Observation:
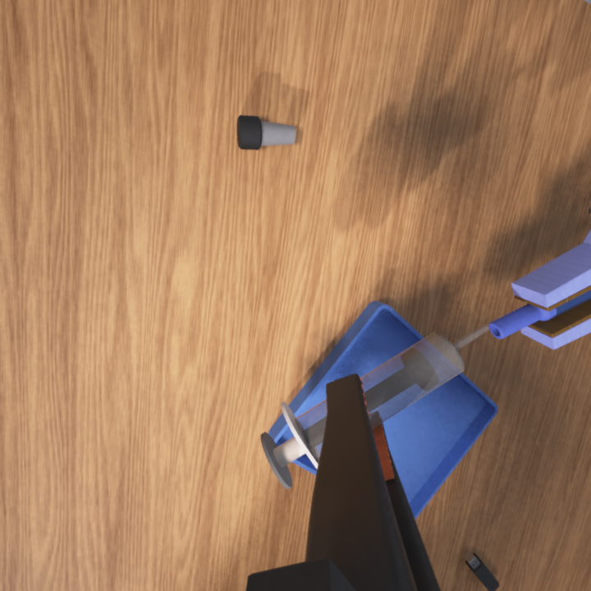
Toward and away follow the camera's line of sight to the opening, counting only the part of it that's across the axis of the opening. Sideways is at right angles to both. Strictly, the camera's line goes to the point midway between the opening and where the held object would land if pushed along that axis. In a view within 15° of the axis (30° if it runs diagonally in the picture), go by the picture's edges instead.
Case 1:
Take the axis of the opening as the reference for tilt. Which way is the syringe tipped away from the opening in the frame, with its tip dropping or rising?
rising
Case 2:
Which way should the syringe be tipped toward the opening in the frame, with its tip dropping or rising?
dropping
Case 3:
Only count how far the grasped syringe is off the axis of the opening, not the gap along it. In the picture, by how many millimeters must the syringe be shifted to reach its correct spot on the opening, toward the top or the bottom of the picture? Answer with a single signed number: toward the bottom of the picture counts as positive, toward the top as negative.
+3.4 mm
